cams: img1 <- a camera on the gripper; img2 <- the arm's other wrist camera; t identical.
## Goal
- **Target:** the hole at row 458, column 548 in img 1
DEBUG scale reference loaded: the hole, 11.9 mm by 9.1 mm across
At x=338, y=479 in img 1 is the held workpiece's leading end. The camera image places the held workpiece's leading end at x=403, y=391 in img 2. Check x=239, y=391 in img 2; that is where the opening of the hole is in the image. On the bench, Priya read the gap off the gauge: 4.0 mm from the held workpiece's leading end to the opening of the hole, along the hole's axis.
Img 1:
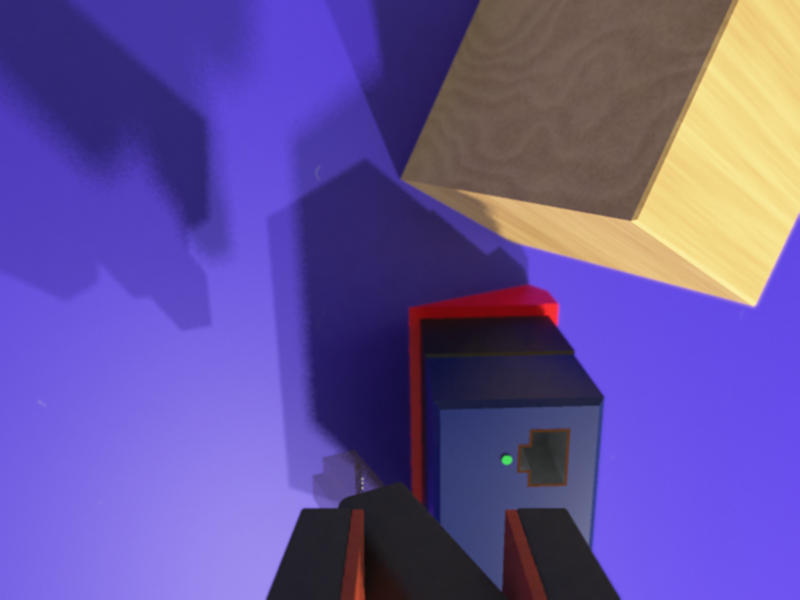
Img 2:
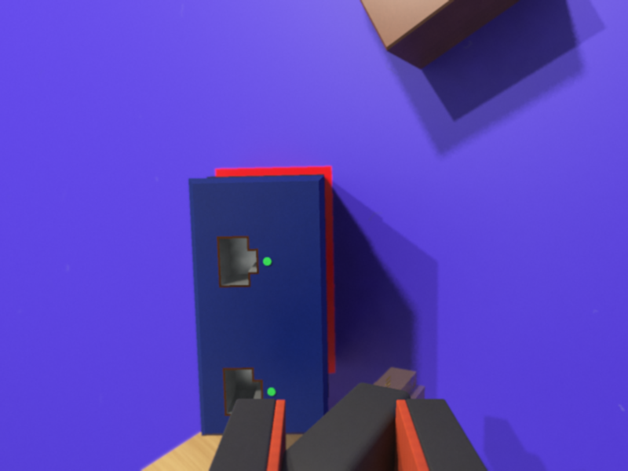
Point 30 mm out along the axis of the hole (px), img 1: x=592, y=557
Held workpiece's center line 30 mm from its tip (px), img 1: x=411, y=574
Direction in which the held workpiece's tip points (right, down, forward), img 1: [-0.46, -0.28, 0.85]
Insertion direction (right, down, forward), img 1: [-0.01, -0.30, 0.95]
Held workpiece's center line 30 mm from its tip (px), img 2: x=358, y=445
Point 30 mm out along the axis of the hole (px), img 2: x=216, y=453
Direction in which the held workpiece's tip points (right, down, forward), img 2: [0.46, -0.10, 0.88]
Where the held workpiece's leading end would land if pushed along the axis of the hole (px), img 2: x=400, y=385
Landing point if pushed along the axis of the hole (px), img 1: x=340, y=468
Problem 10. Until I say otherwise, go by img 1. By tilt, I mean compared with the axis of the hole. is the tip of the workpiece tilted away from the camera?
no
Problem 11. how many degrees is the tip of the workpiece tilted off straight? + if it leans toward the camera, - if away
+5°
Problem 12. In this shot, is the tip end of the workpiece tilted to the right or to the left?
It's tilted to the left.
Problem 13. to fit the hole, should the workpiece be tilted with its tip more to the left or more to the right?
right
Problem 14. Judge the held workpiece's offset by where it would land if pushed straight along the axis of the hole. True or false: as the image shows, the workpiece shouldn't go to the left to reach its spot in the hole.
True
